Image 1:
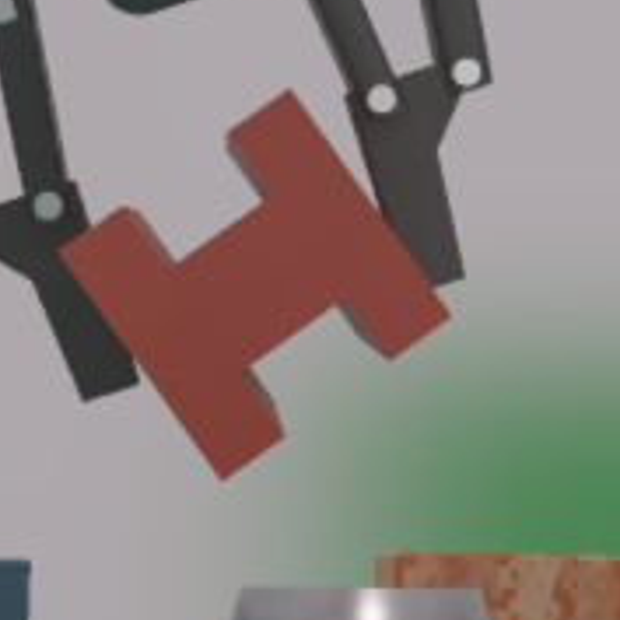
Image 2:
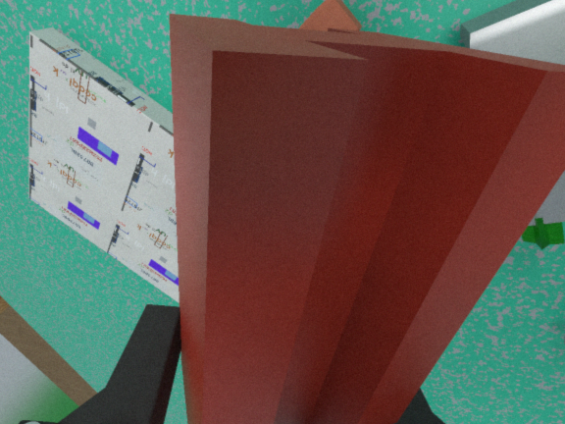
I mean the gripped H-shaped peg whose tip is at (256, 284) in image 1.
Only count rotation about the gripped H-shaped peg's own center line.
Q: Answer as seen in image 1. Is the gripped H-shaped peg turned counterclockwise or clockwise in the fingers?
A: counterclockwise

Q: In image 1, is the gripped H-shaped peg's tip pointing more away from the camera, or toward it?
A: toward
